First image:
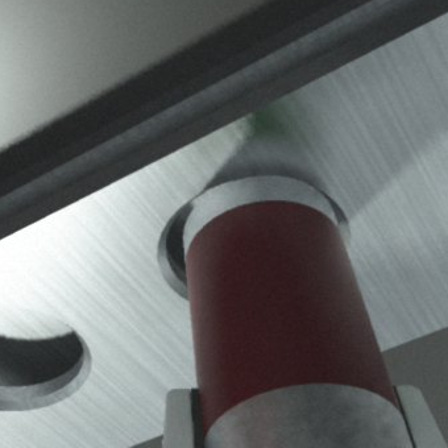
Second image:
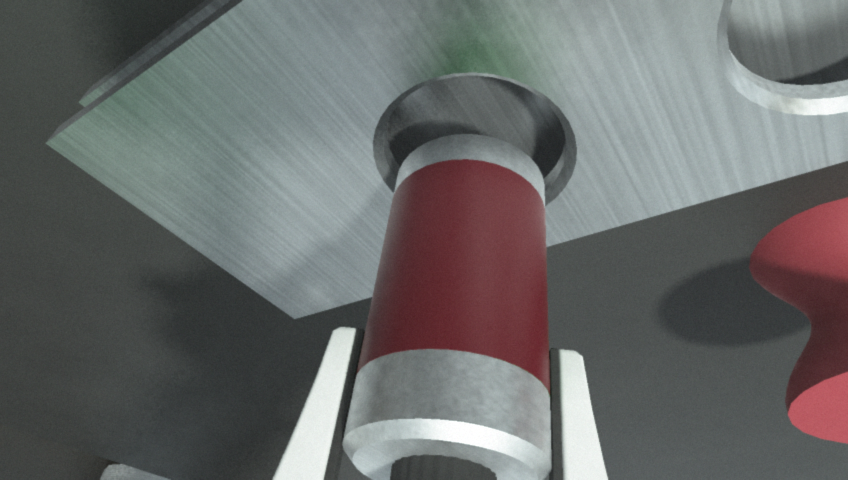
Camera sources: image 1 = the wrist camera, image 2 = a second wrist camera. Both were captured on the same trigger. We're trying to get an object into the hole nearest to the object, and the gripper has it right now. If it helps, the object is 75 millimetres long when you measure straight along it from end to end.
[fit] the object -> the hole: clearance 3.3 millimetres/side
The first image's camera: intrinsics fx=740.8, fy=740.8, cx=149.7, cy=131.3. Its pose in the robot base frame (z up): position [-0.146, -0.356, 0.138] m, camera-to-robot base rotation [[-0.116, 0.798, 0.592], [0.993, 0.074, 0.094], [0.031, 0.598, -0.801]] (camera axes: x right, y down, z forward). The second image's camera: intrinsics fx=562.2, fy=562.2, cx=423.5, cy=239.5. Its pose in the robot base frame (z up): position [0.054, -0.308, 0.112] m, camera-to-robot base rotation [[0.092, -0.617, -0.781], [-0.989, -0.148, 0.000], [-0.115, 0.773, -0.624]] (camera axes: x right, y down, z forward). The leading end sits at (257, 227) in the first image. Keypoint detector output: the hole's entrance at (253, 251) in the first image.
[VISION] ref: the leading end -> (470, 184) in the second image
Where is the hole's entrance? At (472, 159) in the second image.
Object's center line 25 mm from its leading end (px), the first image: (277, 319)
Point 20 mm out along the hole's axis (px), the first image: (267, 323)
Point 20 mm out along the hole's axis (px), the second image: (466, 230)
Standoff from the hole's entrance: 0 mm
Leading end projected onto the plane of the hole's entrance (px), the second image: (470, 184)
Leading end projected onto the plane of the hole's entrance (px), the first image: (257, 226)
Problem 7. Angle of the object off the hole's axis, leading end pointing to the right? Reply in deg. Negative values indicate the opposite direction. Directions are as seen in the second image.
0.0
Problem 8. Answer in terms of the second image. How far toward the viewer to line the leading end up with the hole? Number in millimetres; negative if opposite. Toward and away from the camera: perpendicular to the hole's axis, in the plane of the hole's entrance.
+8
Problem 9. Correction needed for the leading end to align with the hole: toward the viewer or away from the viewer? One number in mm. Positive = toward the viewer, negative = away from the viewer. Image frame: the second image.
+8
